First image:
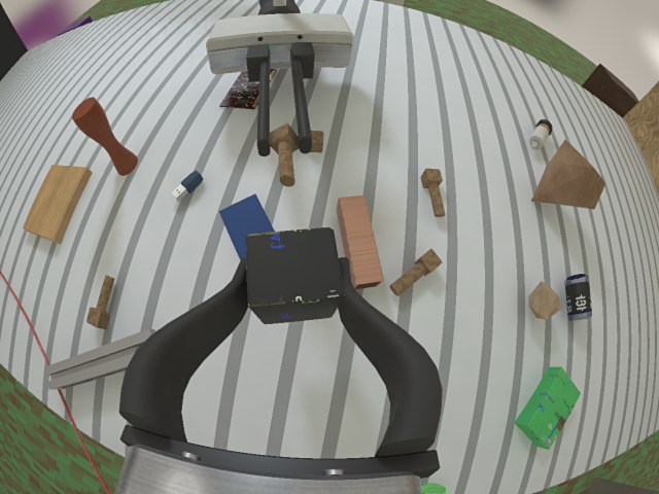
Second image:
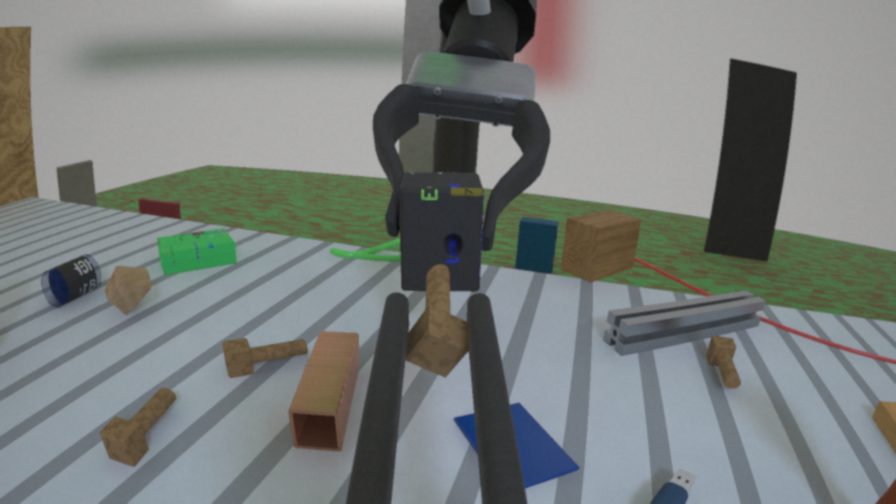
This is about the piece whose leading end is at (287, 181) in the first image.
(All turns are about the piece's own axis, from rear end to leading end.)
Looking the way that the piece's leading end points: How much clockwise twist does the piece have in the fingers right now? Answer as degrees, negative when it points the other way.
31
